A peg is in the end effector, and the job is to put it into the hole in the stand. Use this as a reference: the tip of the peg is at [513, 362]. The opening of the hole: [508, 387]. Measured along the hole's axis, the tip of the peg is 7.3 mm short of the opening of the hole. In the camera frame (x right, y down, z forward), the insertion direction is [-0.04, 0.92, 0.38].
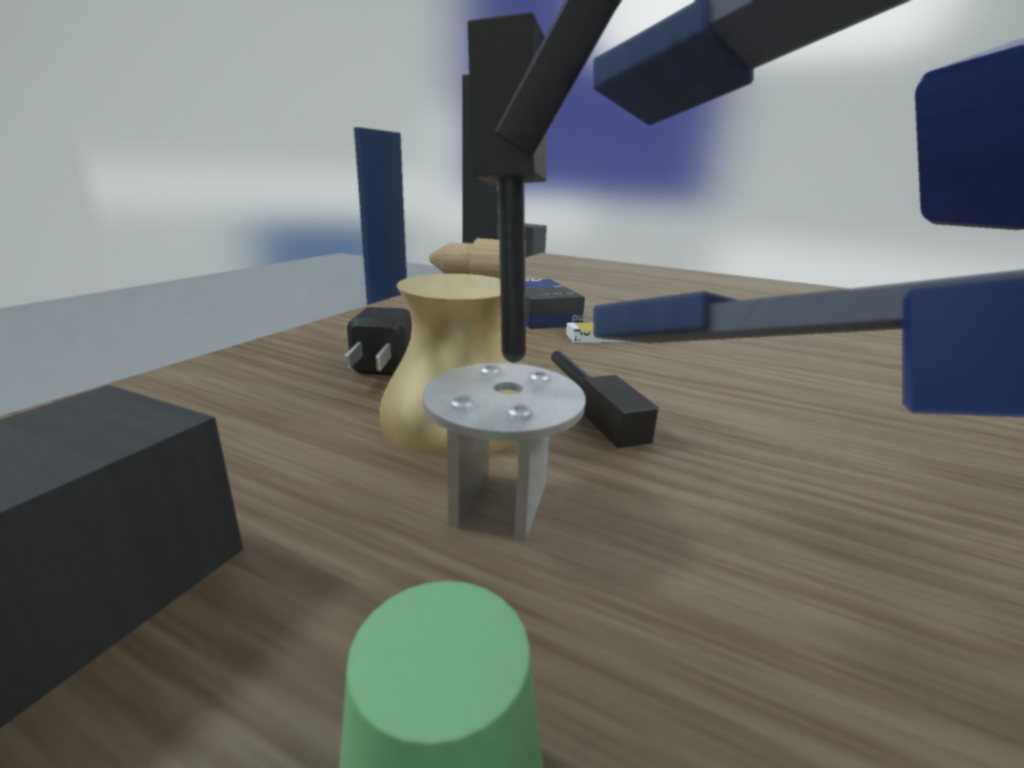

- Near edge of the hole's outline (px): [508, 394]
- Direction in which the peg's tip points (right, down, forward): [0.01, 0.97, 0.23]
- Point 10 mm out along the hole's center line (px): [509, 352]
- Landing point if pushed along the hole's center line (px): [512, 388]
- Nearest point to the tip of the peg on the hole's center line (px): [509, 362]
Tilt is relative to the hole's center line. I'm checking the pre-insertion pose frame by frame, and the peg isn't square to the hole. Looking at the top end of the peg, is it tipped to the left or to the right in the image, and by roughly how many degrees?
To the left, about 3°
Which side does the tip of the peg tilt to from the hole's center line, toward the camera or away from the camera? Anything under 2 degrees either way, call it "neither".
Toward
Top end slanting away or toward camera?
away
